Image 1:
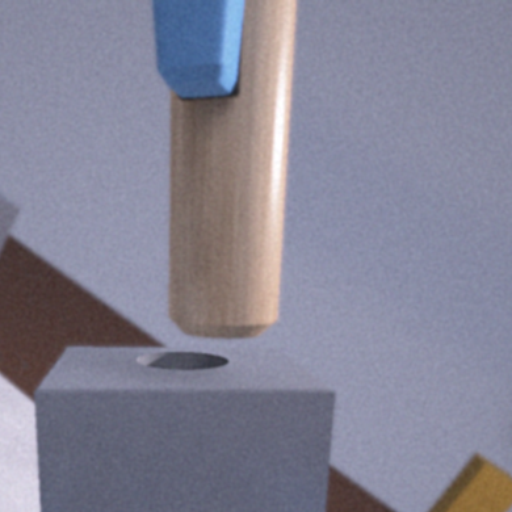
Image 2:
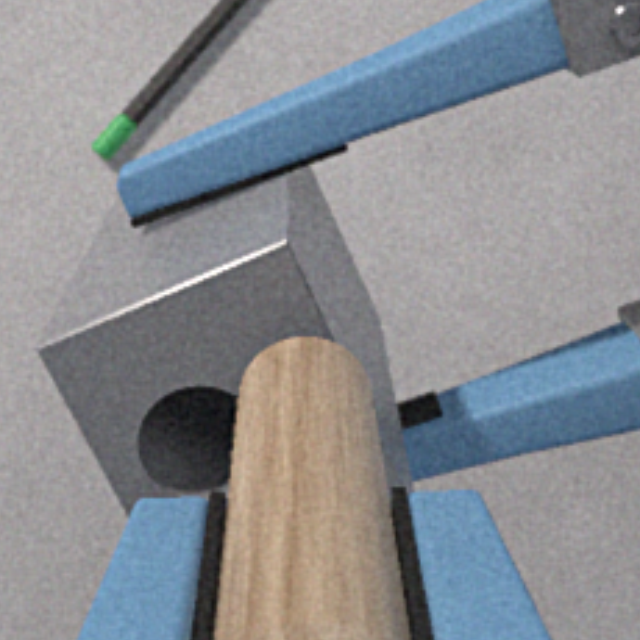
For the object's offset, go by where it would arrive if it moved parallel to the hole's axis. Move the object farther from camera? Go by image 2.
Yes
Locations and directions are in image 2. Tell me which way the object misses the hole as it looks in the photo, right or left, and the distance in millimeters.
Right, 11.3 millimeters
